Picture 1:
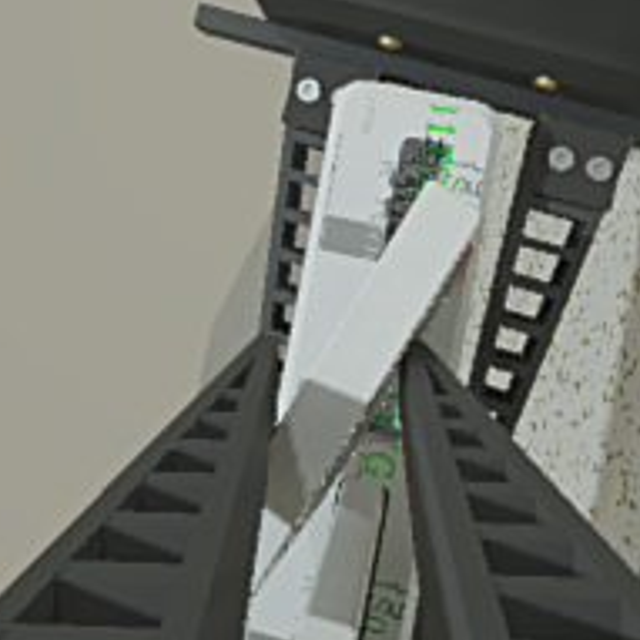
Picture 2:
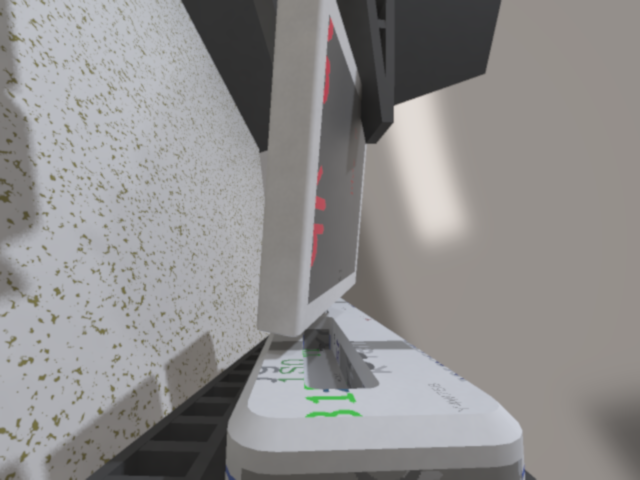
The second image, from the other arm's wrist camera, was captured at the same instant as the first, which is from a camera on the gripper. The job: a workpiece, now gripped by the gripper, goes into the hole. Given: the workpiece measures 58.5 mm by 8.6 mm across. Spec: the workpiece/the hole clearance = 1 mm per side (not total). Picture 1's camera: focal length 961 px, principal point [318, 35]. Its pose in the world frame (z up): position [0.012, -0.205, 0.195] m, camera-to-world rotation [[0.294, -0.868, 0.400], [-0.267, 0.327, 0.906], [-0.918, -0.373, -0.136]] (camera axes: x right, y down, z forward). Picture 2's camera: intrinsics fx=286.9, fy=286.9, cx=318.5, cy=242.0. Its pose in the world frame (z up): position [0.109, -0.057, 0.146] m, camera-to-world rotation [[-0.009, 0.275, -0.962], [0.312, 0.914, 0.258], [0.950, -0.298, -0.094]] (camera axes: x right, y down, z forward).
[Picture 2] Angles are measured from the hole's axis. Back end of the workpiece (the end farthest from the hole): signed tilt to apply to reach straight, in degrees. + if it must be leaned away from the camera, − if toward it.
9°
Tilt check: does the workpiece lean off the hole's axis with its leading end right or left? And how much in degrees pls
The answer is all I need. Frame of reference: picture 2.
Left, 4 degrees
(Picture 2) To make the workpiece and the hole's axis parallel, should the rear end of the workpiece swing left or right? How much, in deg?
Left, 4 degrees
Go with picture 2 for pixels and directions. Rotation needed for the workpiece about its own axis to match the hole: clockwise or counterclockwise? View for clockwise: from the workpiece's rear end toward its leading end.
Counterclockwise
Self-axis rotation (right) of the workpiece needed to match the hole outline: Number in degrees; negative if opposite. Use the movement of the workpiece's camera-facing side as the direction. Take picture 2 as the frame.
+21
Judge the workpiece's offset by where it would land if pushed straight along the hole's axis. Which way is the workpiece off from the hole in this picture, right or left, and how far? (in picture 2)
Left, 0.8 mm
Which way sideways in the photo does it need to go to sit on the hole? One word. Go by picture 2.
right
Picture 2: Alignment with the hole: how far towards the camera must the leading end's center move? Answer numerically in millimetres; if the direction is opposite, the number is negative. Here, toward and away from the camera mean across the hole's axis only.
+10.5
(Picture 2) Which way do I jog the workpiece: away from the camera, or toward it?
toward
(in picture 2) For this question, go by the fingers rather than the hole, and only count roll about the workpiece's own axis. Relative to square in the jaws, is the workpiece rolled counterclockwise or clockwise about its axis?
Clockwise
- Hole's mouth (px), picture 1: [400, 289]
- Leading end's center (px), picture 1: [387, 350]
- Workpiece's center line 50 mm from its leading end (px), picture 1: [352, 378]
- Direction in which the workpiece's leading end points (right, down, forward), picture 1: [0.17, 0.24, 0.96]
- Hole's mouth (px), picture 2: [324, 336]
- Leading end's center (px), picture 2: [321, 299]
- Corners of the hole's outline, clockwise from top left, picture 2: [301, 316], [332, 316], [383, 388], [304, 389]
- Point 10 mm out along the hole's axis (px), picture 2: [324, 293]
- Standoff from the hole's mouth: 7.8 mm
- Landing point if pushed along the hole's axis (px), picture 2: [321, 328]
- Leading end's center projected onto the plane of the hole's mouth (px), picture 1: [390, 341]
